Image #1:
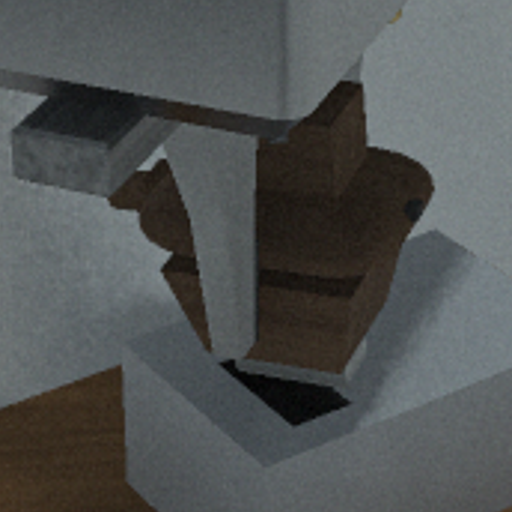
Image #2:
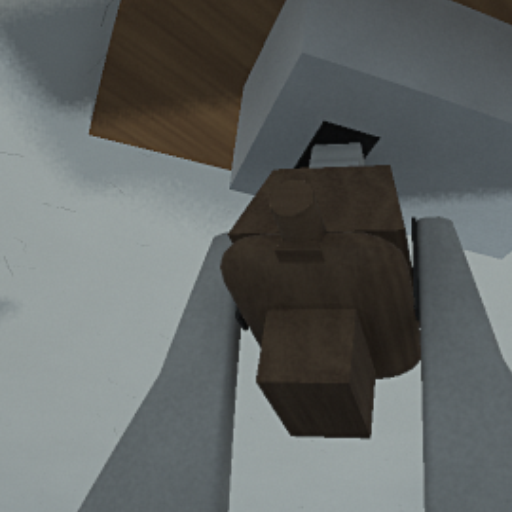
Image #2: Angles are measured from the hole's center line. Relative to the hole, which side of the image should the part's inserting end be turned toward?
Left
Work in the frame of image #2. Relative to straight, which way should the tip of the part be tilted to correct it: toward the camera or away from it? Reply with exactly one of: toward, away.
toward
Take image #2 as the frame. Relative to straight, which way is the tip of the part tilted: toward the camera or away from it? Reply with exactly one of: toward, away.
away
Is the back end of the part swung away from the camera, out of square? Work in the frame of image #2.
No
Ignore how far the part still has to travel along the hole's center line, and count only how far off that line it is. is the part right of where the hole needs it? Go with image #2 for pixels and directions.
yes
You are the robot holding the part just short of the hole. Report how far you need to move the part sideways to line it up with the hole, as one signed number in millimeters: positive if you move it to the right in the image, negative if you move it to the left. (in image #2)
-2.6 mm
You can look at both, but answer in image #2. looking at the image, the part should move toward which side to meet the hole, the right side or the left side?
the left side
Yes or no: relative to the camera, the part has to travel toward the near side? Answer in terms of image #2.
Yes
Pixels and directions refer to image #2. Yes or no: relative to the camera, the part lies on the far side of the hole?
Yes
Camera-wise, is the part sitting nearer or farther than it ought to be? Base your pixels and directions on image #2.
farther
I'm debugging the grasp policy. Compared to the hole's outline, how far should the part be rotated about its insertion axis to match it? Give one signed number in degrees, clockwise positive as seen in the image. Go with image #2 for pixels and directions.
33°
